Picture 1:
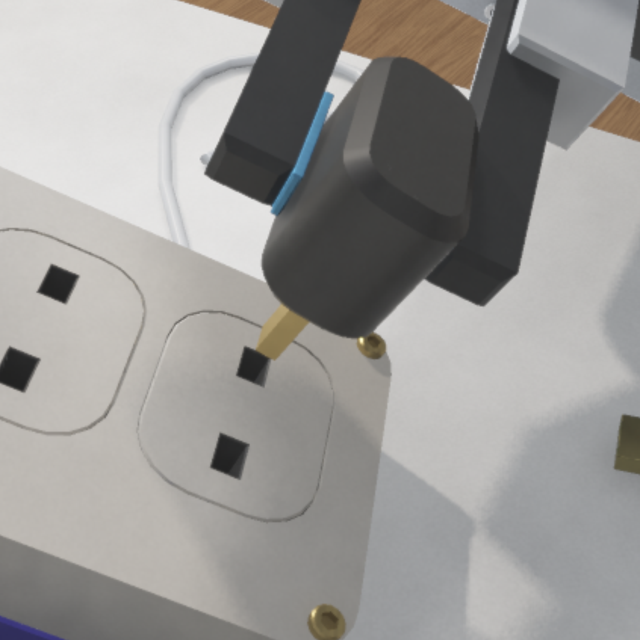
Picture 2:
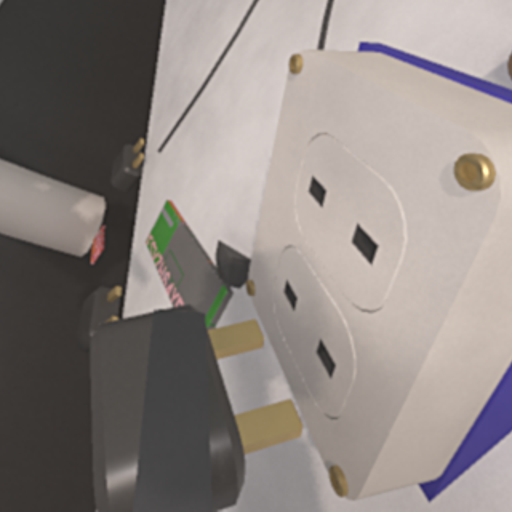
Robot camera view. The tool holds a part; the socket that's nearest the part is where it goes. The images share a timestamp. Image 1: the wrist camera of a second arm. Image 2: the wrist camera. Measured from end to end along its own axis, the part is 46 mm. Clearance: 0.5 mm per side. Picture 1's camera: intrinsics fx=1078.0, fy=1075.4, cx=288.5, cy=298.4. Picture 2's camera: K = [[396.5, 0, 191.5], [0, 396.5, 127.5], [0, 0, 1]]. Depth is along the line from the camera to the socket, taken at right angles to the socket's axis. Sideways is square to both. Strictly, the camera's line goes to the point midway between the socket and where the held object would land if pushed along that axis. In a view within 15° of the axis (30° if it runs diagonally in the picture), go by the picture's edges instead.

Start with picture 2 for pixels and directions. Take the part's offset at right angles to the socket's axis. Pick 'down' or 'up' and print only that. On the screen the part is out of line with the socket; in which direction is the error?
down
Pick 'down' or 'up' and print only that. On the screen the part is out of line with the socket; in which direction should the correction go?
up
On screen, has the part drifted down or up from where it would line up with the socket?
Down
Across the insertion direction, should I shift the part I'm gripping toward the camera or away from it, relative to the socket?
I should shift it away from the camera.
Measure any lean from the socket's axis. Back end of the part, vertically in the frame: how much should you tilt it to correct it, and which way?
5°, up
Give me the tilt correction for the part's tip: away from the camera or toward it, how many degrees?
Away from the camera, 5°
